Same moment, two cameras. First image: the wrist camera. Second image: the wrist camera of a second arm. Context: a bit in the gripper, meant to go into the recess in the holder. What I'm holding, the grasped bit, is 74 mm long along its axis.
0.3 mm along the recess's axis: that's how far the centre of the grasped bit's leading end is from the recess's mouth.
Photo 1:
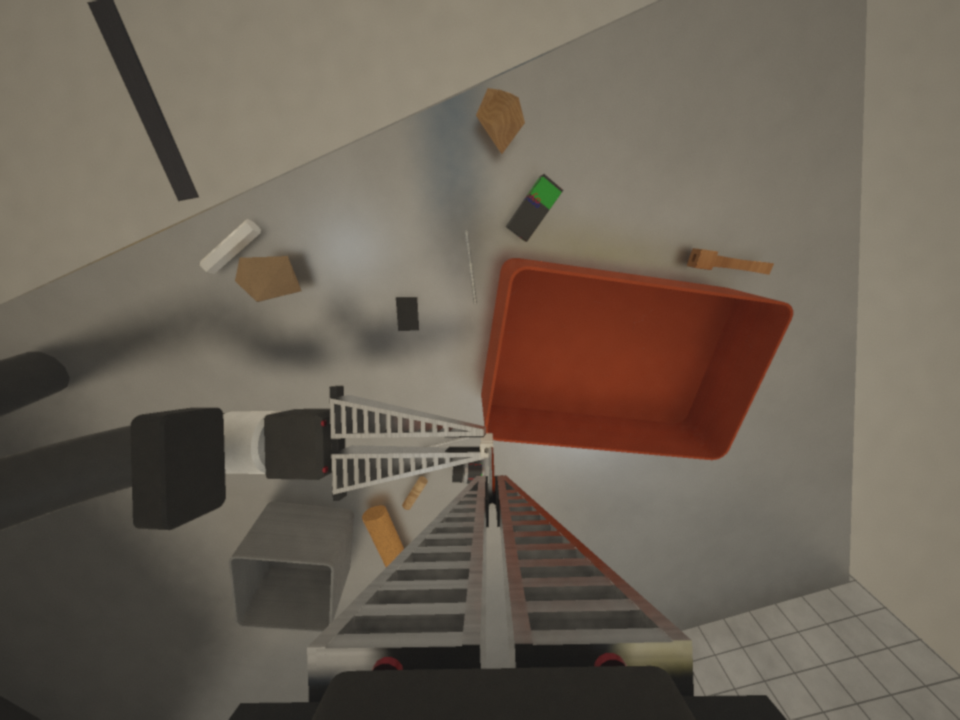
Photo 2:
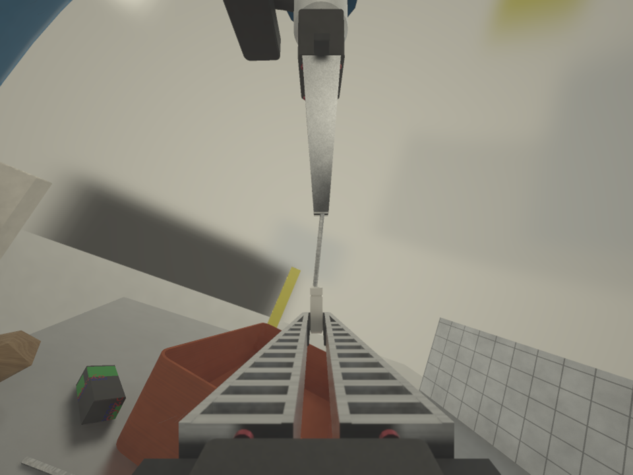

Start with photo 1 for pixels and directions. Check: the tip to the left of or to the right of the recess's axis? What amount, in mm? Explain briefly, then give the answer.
Tip at [491, 448], recess at [486, 450]
Gap along the axis ≈ 0.3 mm
Pushed straight in, it lands at [491, 448]
Its miss has a component of 4.2 px to the right
Scale that way ≈ 1.53 px/mm
Offset = 4.2 / 1.53 = 2.7 mm
So: Right, 2.7 mm
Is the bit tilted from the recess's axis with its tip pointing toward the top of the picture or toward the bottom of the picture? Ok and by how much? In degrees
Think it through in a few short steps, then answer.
Tip at [491, 448]
50 mm back along its center line: [491, 482]
If it were straight, that would be at [492, 473]
The difference has a component of 9.8 px toward the bottom of the picture
At about 1.97 px/mm, that's 9.8 / 1.97 = 5.0 mm
Its tail end leans asin(5.0 / 50) = 6° that way, so its tip points toward the top of the picture
So: Up, 6°
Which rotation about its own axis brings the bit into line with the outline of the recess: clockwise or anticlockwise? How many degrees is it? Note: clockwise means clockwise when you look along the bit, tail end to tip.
Can't tell exactly from this view: somewhere between 5° clockwise and 37° anticlockwise. A closer look or another angle would help.
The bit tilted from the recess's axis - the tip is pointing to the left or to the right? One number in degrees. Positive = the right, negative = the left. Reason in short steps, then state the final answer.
Tip at [491, 448]
50 mm back along its center line: [491, 482]
If it were straight, that would be at [492, 473]
The difference has a component of 0.3 px to the left
At about 1.97 px/mm, that's 0.3 / 1.97 = 0.2 mm
Its tail end leans asin(0.2 / 50) = 0° that way
So: 0
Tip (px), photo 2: [315, 286]
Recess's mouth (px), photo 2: [316, 287]
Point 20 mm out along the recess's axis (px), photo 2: [316, 260]
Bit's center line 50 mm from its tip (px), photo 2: [321, 223]
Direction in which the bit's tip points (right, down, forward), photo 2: [-0.10, 0.99, -0.13]
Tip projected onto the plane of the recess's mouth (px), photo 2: [315, 286]
